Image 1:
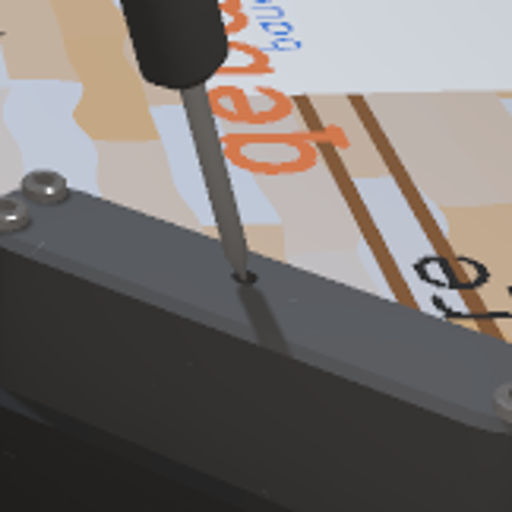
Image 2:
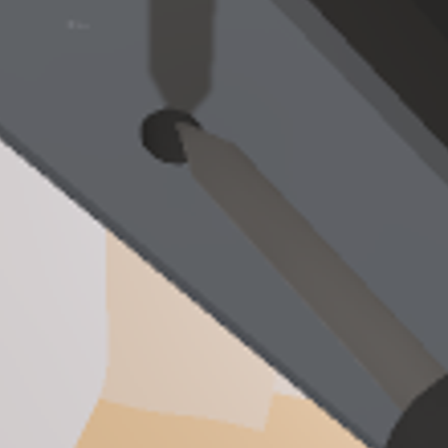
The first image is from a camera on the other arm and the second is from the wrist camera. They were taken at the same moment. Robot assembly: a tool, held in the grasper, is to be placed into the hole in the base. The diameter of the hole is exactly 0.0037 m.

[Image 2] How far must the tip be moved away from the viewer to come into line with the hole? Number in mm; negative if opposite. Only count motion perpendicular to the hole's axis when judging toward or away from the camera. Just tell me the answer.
0.9

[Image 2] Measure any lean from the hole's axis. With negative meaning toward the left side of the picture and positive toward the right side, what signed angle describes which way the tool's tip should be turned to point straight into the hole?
+20°
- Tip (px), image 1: (243, 279)
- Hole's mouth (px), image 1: (244, 277)
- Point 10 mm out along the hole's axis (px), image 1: (253, 211)
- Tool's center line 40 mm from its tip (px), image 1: (175, 23)
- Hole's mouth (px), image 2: (173, 136)
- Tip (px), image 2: (181, 125)
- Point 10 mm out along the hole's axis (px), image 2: (187, 228)
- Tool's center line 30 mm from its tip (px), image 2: (431, 398)
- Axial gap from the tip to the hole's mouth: 0.2 mm
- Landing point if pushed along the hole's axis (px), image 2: (180, 123)
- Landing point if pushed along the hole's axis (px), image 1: (243, 281)
